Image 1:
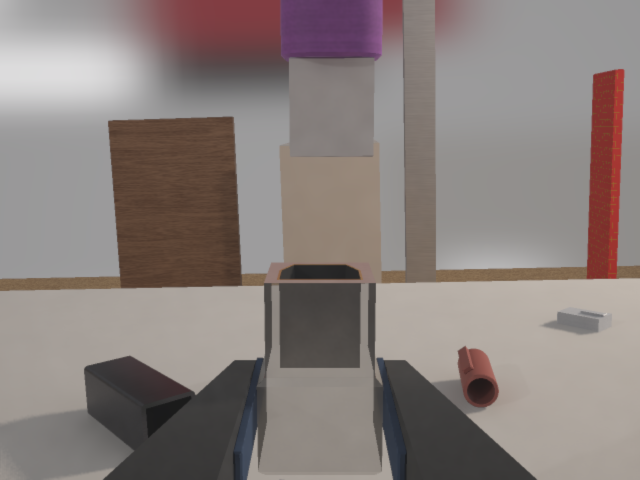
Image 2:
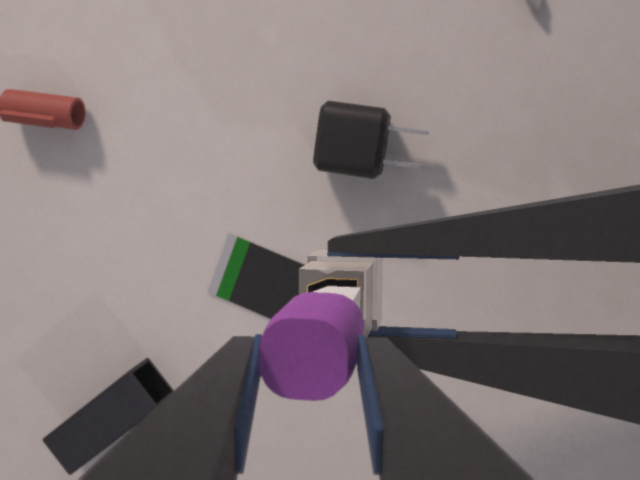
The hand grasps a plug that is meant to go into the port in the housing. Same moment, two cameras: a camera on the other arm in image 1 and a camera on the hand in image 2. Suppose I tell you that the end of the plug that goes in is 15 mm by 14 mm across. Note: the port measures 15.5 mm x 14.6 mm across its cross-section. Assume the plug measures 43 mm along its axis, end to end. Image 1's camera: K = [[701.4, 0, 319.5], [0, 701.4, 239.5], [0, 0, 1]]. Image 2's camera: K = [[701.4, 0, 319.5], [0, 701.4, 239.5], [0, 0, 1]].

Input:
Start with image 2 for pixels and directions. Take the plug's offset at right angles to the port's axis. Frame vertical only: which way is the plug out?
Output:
Toward the top

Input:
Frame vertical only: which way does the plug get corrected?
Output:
Toward the bottom

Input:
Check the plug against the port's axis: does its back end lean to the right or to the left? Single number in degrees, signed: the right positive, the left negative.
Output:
1
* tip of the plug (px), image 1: (331, 154)
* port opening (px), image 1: (319, 271)
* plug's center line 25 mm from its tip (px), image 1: (331, 16)
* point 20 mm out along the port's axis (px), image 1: (319, 171)
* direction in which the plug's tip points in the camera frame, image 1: [0.00, 0.98, 0.18]
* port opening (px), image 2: (332, 305)
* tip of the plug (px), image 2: (333, 314)
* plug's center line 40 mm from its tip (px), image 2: (305, 355)
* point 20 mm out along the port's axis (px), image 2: (320, 319)
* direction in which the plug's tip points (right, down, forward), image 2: [0.16, -0.10, 0.98]
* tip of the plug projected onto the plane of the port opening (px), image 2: (345, 298)
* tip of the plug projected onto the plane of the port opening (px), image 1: (330, 276)
